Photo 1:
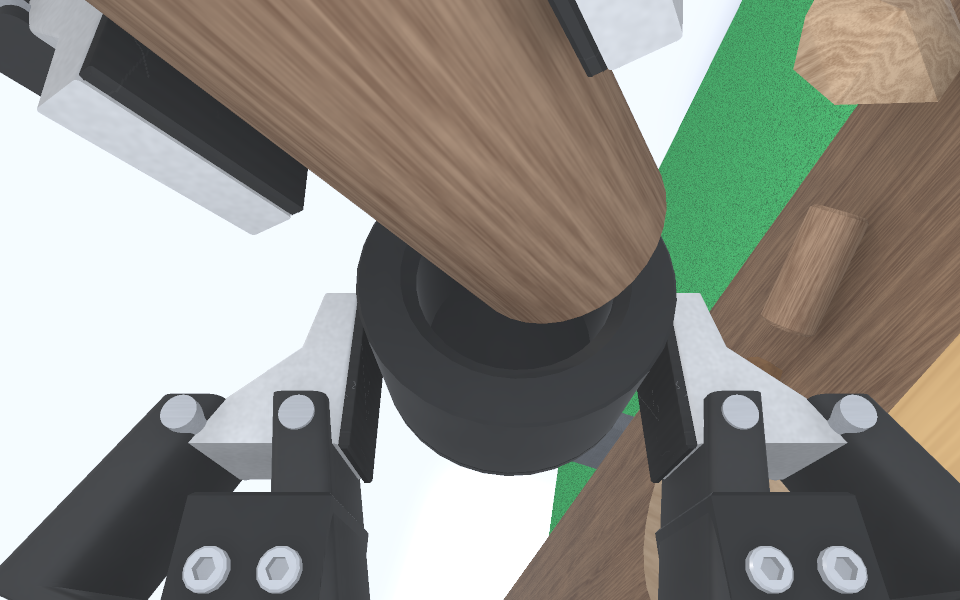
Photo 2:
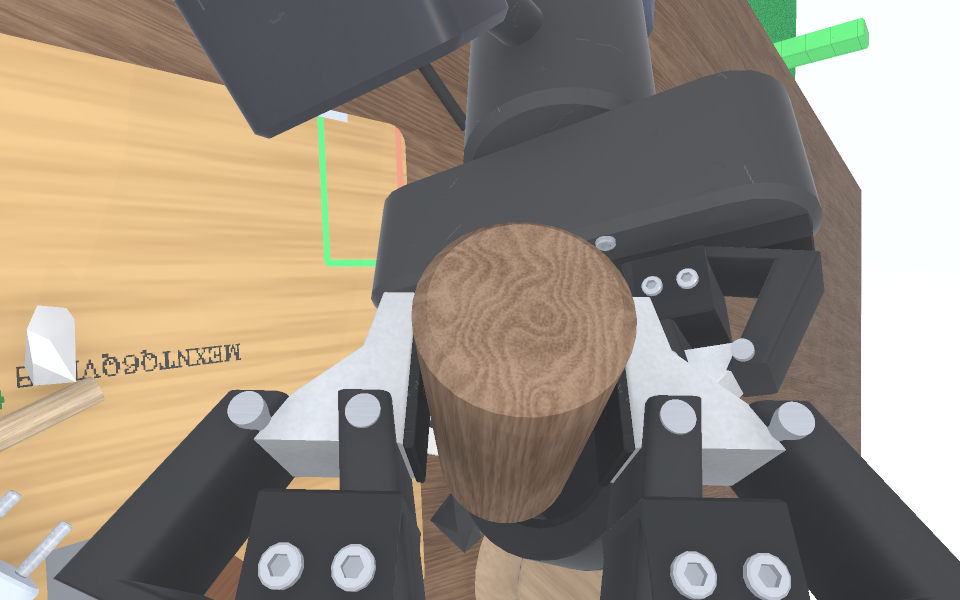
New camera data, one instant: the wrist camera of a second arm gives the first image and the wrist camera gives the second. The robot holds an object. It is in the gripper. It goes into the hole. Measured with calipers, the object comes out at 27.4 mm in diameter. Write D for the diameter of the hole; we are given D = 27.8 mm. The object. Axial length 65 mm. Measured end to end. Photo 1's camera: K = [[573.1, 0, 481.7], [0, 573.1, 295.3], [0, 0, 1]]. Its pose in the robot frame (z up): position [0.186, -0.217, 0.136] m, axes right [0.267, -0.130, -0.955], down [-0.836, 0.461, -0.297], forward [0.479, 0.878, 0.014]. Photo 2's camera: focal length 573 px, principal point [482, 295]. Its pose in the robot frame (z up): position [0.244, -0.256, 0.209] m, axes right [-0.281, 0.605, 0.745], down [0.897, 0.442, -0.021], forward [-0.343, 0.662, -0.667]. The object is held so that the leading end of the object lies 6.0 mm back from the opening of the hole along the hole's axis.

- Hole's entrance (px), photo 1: [515, 270]
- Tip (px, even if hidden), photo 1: [563, 230]
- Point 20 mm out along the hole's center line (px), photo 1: [525, 170]
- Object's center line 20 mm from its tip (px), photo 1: [487, 138]
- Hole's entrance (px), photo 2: [541, 451]
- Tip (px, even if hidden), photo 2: [504, 457]
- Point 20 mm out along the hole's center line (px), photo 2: [498, 426]
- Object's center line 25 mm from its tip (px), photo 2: [509, 417]
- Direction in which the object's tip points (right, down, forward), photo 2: [0.00, 0.53, 0.85]
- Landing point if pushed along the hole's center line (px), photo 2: [517, 463]
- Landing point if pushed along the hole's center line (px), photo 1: [557, 256]
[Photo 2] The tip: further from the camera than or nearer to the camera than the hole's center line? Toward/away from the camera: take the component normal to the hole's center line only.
Further
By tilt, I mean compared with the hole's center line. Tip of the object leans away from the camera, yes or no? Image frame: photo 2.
Yes
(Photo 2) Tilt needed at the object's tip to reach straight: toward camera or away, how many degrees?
Toward, 26°
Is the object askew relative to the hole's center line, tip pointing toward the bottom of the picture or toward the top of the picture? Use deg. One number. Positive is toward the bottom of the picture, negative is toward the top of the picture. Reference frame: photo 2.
16
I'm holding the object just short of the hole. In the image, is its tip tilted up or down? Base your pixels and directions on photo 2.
Down
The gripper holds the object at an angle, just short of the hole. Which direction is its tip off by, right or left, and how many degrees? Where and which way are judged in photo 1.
Right, 29 degrees
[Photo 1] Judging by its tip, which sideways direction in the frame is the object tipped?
Right
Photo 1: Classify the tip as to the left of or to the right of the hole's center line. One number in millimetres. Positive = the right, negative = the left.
5.5
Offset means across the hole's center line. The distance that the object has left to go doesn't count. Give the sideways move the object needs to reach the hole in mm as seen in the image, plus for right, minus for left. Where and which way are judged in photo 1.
-5.5 mm
